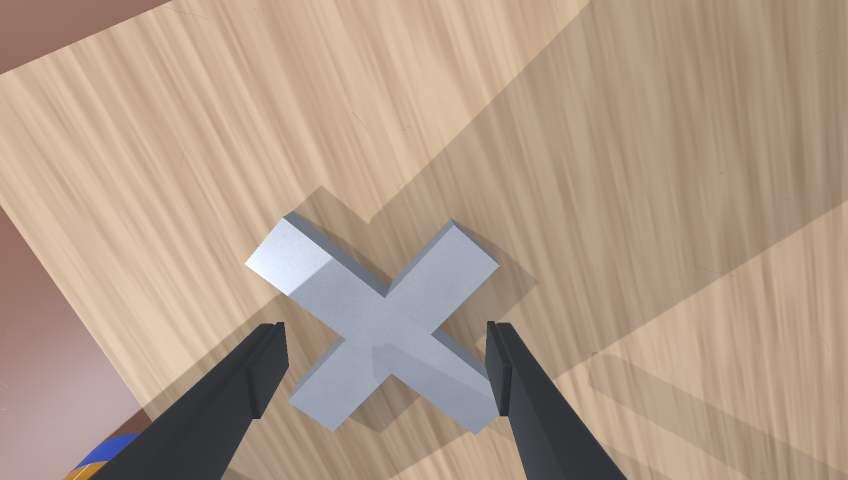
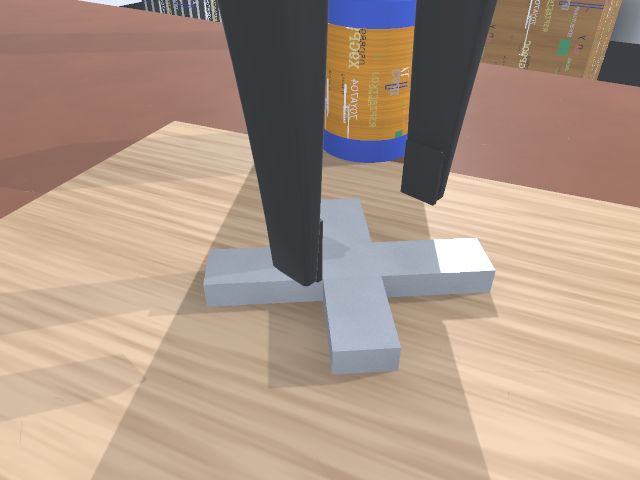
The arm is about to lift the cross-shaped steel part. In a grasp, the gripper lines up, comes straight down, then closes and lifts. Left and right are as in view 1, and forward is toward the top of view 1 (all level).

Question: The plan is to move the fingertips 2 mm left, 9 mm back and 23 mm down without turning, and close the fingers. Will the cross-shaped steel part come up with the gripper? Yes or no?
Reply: Yes

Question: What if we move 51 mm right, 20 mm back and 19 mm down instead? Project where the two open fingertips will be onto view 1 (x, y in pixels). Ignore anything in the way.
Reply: (435, 361) and (600, 360)
